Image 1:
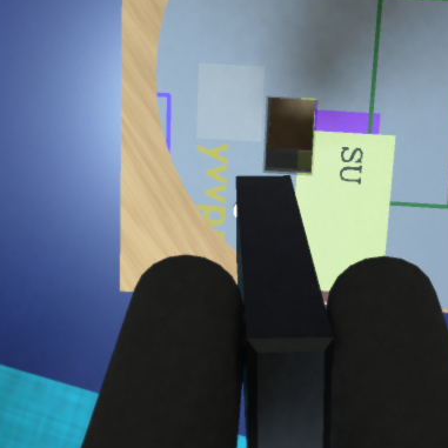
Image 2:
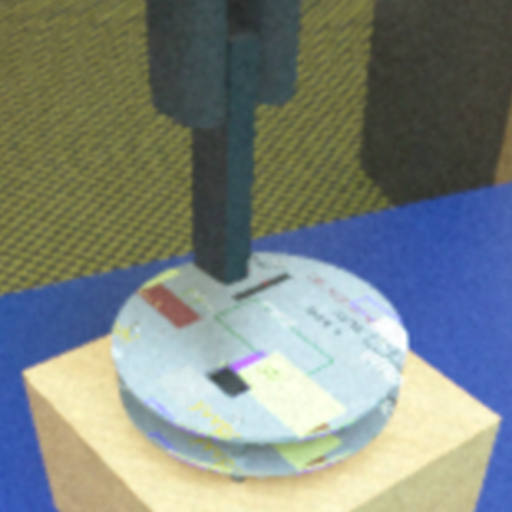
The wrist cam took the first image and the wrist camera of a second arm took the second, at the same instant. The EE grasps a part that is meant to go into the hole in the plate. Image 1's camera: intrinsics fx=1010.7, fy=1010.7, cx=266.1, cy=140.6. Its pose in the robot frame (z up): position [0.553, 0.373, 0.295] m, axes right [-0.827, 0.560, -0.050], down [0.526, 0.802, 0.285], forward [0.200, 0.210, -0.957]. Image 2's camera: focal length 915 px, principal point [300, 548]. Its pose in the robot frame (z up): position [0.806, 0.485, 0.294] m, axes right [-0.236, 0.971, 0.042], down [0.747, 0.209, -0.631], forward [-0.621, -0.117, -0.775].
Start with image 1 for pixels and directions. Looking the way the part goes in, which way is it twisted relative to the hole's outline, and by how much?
Counterclockwise, 3°
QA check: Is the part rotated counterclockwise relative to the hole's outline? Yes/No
Yes
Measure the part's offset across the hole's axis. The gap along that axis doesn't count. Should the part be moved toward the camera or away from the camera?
toward the camera
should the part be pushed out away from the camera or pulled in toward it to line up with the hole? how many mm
pulled in toward the camera, 2.0 mm
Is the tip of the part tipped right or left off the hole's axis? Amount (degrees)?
left, 5°
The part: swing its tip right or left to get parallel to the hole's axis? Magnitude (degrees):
right, 5°
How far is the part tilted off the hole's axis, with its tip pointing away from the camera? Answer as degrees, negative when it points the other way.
4
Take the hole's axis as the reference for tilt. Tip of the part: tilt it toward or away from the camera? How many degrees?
Toward, 4°
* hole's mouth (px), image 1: [290, 136]
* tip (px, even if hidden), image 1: [263, 217]
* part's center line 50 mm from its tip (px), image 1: [282, 351]
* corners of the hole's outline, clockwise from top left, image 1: [268, 97], [316, 100], [311, 174], [264, 171]
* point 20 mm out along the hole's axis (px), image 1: [287, 167]
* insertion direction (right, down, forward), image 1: [0.05, -0.29, 0.96]
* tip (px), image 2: [220, 274]
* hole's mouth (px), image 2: [228, 380]
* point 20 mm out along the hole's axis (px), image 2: [227, 329]
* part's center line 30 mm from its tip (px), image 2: [222, 168]
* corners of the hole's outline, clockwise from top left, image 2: [202, 373], [226, 361], [255, 386], [231, 398]
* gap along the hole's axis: 41.6 mm
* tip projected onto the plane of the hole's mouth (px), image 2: [224, 386]
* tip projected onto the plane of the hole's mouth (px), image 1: [273, 143]
